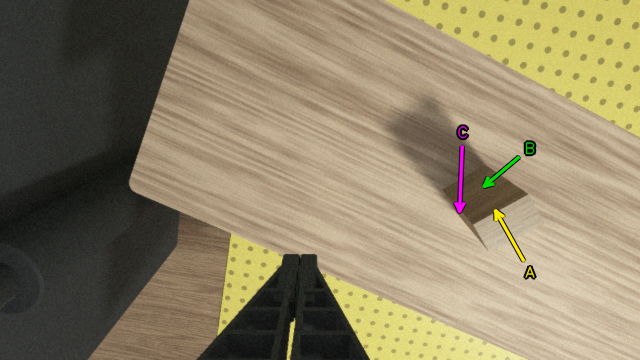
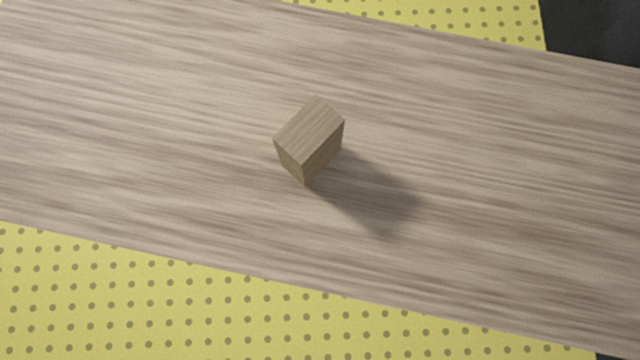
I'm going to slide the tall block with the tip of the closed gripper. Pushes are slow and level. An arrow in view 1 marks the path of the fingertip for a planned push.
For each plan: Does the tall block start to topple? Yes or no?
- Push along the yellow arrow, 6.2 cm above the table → Yes
